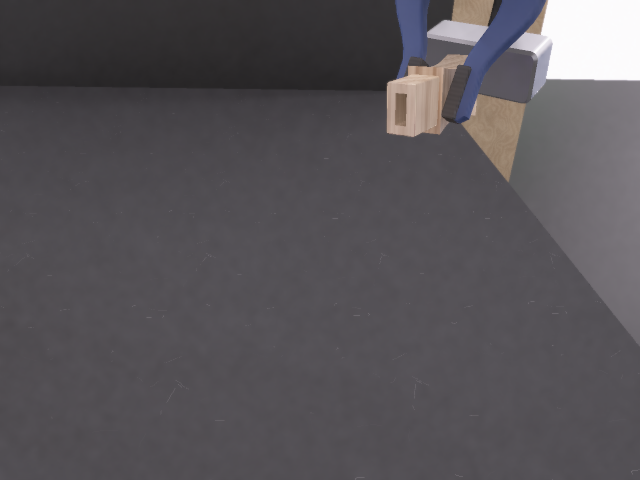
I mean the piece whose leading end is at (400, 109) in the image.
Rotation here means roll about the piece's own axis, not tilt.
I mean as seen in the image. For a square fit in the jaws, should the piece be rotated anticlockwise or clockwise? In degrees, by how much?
6° clockwise
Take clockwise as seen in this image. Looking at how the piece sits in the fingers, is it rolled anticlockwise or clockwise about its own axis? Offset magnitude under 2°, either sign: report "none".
Anticlockwise
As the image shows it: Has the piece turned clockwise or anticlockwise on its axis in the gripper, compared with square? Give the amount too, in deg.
6° anticlockwise
